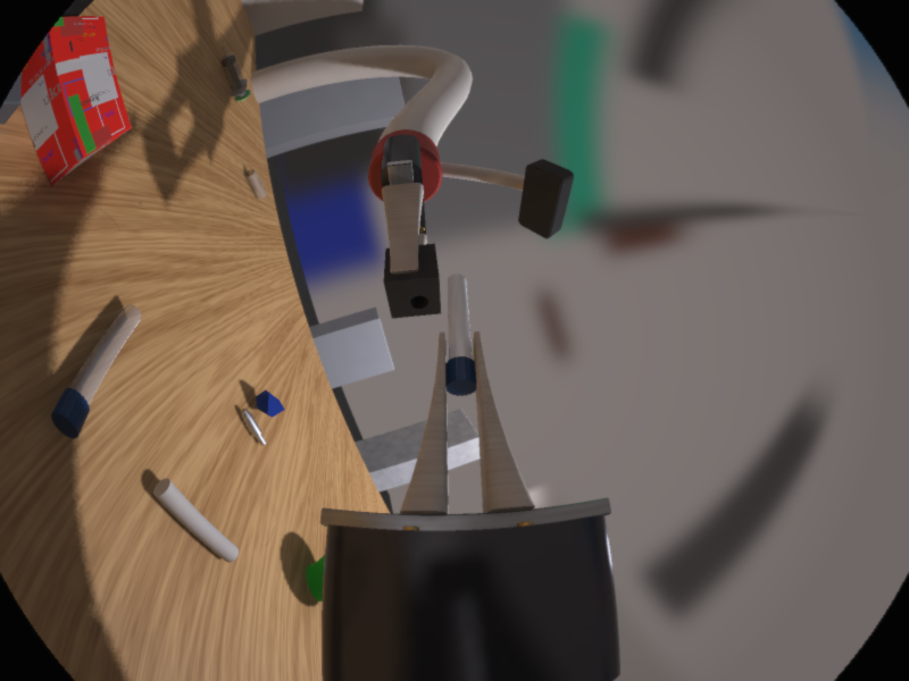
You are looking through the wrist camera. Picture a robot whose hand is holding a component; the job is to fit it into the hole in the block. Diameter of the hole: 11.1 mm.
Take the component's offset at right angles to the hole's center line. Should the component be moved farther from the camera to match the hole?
Yes
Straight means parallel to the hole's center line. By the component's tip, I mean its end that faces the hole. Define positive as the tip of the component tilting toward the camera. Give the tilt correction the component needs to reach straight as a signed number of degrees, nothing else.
3
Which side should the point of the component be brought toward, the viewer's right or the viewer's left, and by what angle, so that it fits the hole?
The viewer's left, 5°
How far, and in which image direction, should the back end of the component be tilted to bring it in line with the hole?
5° to the right
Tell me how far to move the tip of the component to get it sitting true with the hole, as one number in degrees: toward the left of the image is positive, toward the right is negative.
5°
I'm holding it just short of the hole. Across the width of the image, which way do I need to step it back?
To the left.
